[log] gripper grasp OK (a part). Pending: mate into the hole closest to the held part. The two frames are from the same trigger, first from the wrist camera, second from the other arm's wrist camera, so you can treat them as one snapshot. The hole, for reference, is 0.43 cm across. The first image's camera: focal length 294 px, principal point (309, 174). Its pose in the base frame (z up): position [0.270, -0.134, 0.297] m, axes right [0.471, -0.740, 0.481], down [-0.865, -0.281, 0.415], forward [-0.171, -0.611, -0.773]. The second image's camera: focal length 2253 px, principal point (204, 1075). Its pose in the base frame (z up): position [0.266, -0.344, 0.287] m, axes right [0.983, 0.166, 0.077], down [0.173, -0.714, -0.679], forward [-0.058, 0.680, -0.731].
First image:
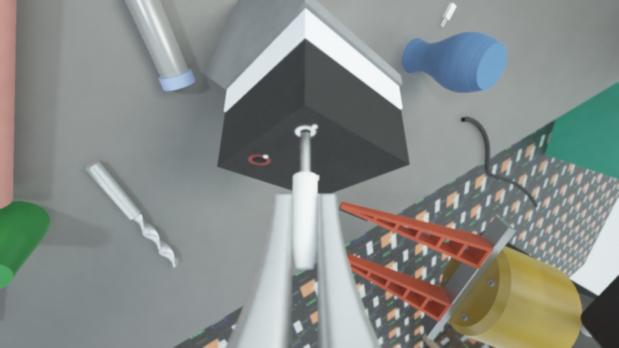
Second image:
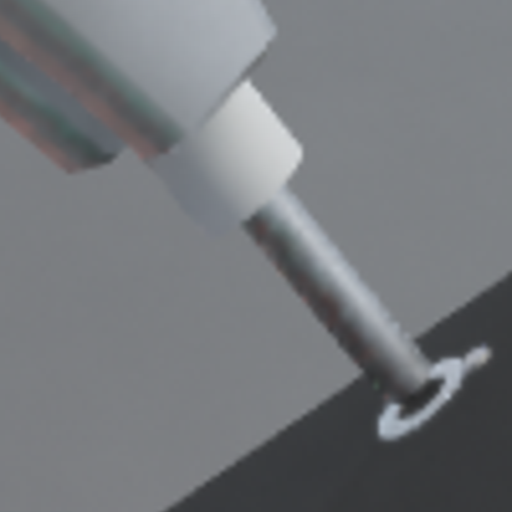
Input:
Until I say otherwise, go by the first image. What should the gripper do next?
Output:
It's lined up and straight, so push it straight in.
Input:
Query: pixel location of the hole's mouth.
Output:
(305, 131)
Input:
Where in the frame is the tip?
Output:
(305, 133)
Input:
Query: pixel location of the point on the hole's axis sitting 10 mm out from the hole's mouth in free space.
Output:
(305, 155)
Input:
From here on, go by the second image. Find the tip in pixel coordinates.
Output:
(414, 390)
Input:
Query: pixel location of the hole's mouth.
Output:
(421, 398)
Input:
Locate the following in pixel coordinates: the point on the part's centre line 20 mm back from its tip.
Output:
(234, 169)
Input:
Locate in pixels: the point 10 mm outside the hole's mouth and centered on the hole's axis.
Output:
(334, 292)
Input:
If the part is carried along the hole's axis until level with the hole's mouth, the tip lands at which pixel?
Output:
(421, 398)
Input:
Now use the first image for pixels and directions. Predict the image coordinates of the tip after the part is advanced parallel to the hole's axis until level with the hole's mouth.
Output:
(305, 131)
